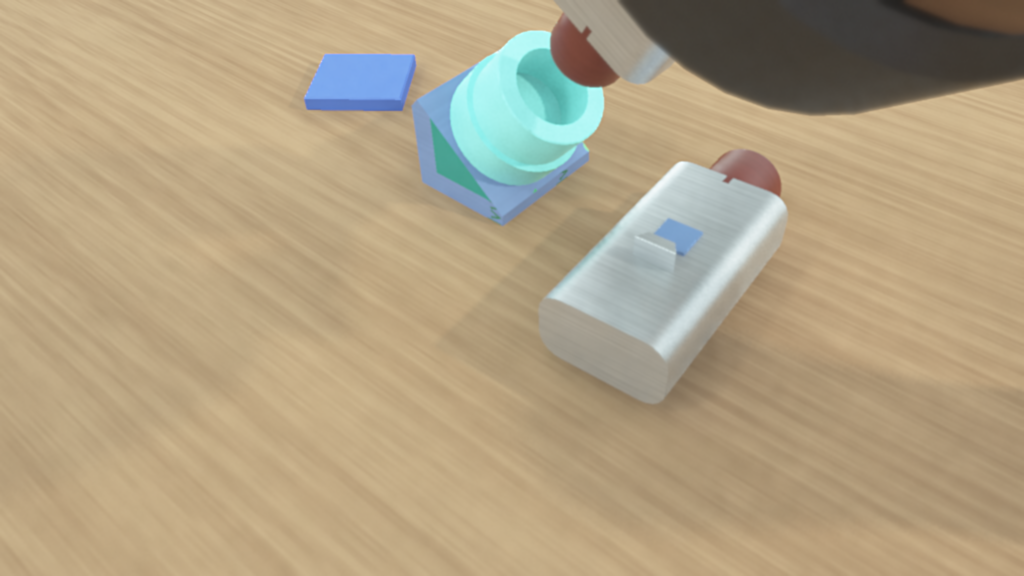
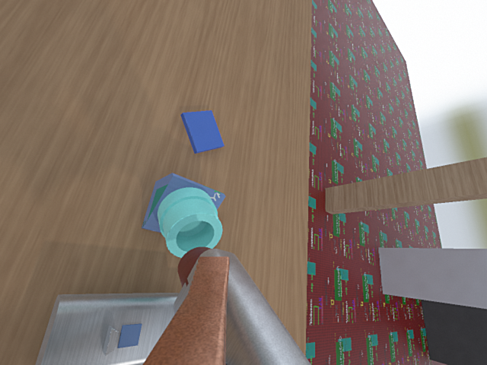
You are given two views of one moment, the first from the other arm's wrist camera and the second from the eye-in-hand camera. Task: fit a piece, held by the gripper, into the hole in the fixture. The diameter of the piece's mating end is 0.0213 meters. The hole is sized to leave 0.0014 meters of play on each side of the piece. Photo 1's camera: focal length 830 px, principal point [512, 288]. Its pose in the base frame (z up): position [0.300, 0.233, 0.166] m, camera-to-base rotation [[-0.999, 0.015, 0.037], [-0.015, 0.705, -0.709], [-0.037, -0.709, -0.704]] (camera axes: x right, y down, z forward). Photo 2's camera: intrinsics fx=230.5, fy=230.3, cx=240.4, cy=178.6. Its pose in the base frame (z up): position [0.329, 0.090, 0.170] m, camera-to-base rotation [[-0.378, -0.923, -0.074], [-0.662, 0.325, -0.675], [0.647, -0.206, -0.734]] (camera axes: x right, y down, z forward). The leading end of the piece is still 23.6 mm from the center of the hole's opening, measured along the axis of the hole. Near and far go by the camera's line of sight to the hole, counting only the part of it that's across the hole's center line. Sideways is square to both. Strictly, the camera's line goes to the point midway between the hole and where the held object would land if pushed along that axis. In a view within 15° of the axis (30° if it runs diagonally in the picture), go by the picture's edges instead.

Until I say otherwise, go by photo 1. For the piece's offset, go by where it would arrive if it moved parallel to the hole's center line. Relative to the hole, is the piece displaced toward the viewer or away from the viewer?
Toward the viewer

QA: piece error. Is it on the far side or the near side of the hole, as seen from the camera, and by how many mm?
Near side, 5 mm

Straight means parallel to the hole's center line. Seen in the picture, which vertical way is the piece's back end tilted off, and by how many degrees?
Up, 9°

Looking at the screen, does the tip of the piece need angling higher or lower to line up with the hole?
Higher
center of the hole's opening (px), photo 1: [552, 86]
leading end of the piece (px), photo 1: [585, 53]
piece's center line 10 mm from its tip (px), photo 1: [602, 30]
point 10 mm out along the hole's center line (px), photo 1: [571, 70]
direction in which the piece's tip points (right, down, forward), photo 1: [-0.33, 0.32, 0.89]
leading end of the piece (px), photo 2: [197, 263]
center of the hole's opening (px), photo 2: [195, 236]
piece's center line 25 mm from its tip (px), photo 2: [212, 298]
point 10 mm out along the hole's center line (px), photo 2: [199, 247]
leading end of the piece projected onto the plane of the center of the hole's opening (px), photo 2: [188, 234]
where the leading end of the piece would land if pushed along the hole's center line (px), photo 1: [540, 94]

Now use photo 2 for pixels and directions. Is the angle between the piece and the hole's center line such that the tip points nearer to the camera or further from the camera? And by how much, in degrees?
8 degrees further
